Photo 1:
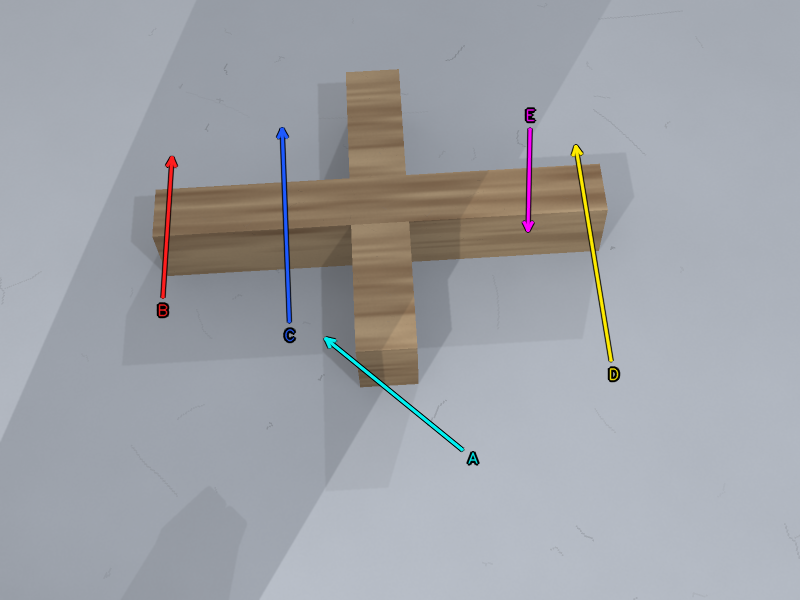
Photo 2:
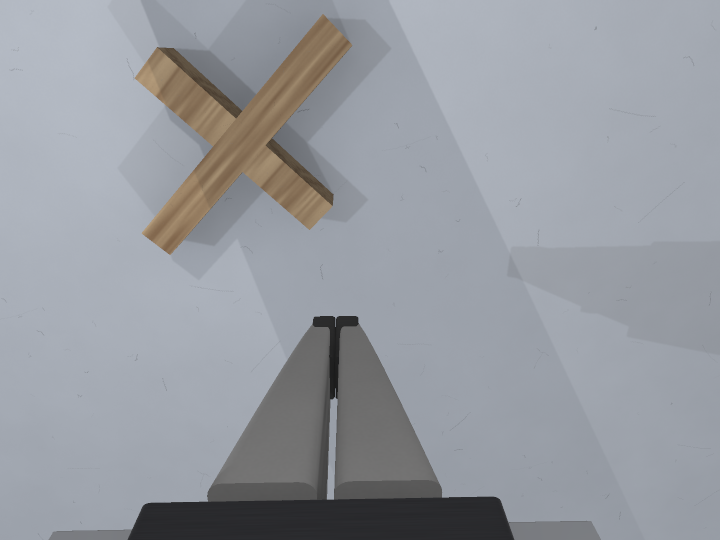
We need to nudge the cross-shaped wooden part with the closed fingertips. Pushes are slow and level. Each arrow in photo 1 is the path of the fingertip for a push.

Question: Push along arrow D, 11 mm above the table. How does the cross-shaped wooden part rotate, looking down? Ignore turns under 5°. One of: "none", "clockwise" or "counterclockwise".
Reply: counterclockwise
